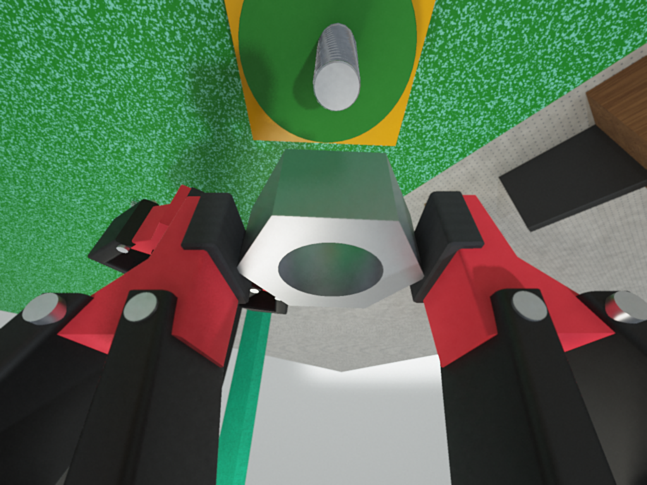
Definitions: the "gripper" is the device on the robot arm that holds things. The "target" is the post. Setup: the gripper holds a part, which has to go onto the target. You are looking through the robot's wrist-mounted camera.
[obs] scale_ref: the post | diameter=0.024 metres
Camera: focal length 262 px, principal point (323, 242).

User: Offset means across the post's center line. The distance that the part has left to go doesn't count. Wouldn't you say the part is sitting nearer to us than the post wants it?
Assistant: Yes
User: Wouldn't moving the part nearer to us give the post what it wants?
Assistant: No
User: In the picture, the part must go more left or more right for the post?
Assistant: More right
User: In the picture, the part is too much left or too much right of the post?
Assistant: Too much left
